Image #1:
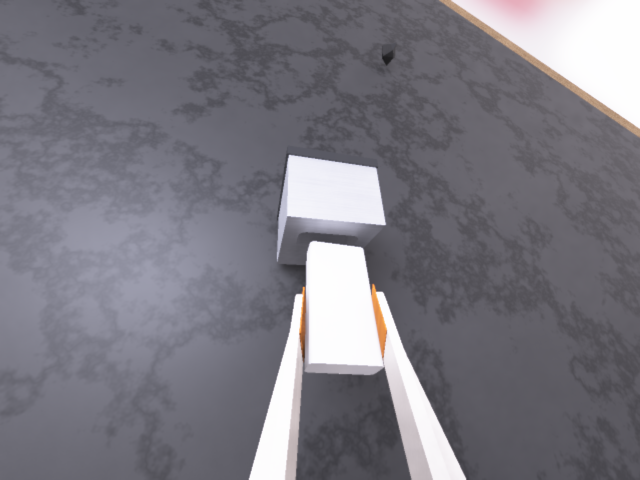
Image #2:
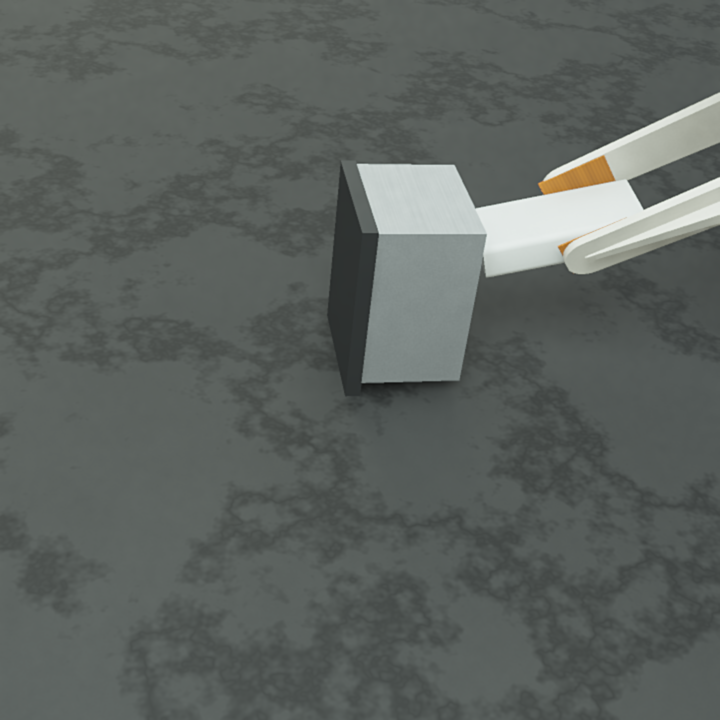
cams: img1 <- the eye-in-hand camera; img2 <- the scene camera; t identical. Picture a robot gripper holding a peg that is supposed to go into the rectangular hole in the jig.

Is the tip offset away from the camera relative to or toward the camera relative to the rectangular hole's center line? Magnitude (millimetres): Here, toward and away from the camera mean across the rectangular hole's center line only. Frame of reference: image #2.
Away, 2 mm

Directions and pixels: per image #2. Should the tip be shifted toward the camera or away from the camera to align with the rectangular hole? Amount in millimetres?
Toward, 2 mm

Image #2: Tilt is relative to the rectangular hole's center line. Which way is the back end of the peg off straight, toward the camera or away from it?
Toward the camera, by 12°.

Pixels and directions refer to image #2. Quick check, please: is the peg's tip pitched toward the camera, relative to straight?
No

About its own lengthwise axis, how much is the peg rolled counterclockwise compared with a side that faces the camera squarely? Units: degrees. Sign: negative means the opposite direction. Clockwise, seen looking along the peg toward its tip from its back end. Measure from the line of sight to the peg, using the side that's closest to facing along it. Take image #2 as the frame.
34

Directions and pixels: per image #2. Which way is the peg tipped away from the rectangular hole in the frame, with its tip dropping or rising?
dropping

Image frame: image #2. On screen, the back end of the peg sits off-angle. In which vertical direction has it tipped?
Up

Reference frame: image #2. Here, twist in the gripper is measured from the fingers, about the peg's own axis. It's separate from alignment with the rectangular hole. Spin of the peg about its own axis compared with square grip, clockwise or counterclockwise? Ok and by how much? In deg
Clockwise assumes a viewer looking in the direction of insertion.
Clockwise, 15 degrees
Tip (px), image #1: (334, 252)
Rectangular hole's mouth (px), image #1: (326, 241)
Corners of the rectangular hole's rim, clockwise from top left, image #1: (299, 231), (360, 236), (349, 249), (294, 245)
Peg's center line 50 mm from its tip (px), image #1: (341, 335)
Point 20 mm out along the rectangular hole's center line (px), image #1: (328, 272)
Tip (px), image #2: (478, 243)
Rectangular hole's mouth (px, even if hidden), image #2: (460, 252)
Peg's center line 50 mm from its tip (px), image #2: (600, 219)
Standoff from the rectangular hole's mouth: 8 mm
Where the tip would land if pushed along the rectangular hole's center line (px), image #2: (458, 243)
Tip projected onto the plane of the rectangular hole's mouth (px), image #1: (334, 240)
